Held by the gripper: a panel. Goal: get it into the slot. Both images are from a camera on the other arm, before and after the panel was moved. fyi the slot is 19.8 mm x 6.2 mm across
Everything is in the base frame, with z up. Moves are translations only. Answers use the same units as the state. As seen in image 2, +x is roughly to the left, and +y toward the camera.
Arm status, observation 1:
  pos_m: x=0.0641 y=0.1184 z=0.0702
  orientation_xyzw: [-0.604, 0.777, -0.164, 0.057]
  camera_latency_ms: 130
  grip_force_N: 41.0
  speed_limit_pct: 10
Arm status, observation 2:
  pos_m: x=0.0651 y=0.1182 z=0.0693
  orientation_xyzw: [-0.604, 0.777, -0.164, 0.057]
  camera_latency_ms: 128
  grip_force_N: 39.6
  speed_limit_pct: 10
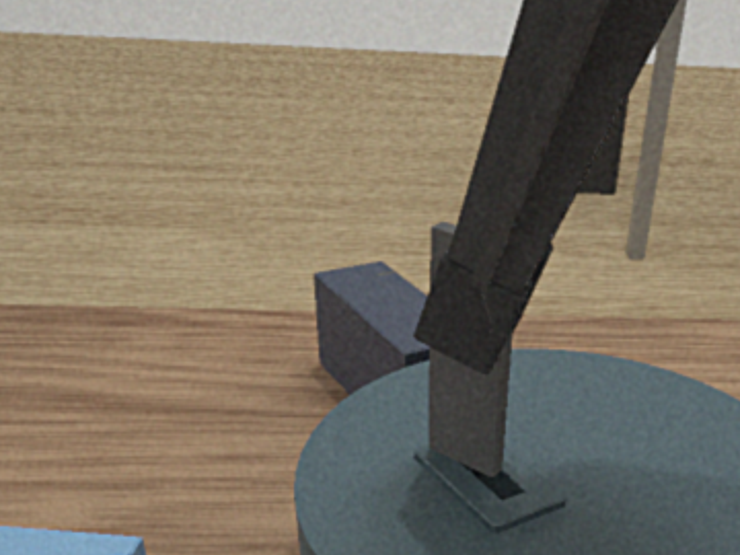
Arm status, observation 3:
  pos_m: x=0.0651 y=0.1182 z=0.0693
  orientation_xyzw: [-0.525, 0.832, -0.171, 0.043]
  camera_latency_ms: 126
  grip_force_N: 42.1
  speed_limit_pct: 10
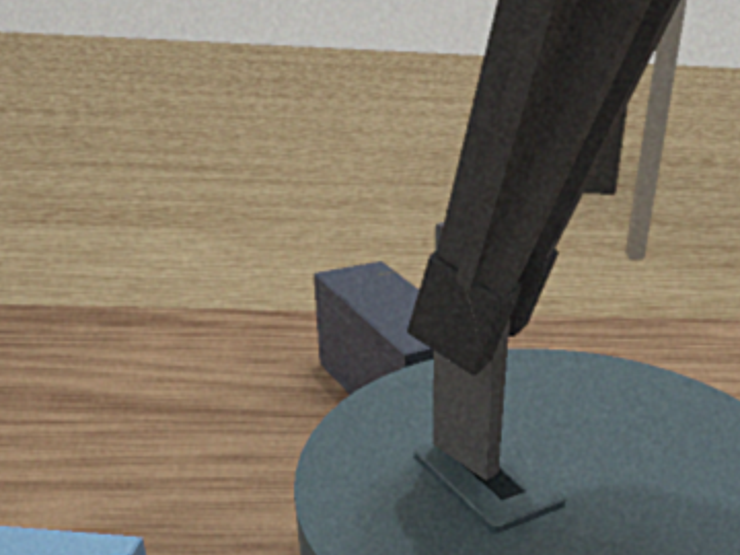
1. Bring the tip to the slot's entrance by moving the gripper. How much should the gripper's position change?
x=-0.0052 y=0.0038 z=-0.0004
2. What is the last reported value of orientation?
[-0.525, 0.832, -0.171, 0.043]
